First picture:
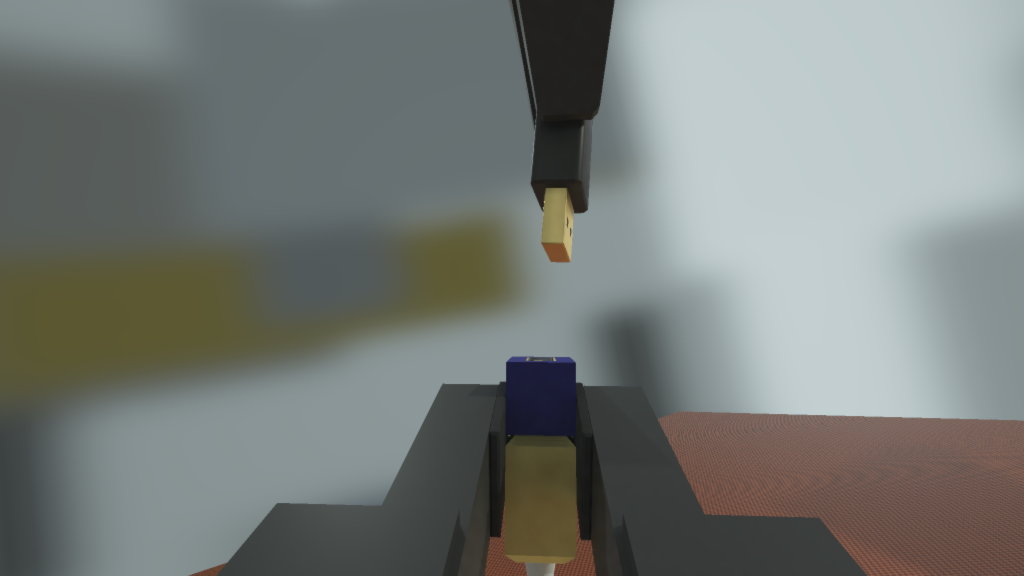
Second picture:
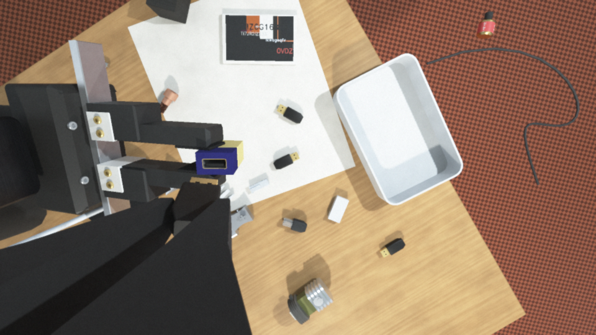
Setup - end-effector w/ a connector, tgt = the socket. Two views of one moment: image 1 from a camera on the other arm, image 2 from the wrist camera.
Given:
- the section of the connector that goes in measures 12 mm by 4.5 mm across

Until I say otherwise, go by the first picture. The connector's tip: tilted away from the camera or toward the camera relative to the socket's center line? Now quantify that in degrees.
Toward, 10 degrees
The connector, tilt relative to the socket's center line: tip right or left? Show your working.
Tip at (556, 253)
30 mm back along its center line: (565, 123)
If it were straight, that would be at (556, 111)
The difference has a component of 9.7 px right
At about 4.7 px/mm, that's 9.7 / 4.7 = 2.1 mm
Its tail end leans asin(2.1 / 30) = 4° that way, so its tip points left
=> Left
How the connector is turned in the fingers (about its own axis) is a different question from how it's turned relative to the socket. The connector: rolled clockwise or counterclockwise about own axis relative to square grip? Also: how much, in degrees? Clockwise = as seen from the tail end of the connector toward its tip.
Clockwise, 10 degrees
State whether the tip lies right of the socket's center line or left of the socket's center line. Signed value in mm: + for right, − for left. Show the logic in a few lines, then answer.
Tip at (556, 253), socket at (540, 359)
Gap along the axis ≈ 21.3 mm
Pushed straight in, it lands at (556, 359)
Its miss has a component of 15.4 px right
Scale that way ≈ 5.02 px/mm
Offset = 15.4 / 5.02 = 3.1 mm
=> 3.1
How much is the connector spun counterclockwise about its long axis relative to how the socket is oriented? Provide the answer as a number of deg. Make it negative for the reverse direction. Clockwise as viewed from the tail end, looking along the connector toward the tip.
-10
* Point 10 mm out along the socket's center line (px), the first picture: (541, 308)
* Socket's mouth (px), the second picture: (214, 163)
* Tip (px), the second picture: (204, 182)
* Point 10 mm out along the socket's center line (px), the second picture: (209, 169)
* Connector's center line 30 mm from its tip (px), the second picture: (195, 214)
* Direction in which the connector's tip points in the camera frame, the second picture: [-0.19, -0.36, 0.91]
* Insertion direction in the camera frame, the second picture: [-0.02, -0.29, 0.96]
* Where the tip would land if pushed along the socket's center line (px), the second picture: (216, 169)
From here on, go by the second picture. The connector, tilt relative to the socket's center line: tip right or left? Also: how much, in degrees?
Left, 10 degrees
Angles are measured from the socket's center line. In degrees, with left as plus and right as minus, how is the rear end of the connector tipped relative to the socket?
-10°
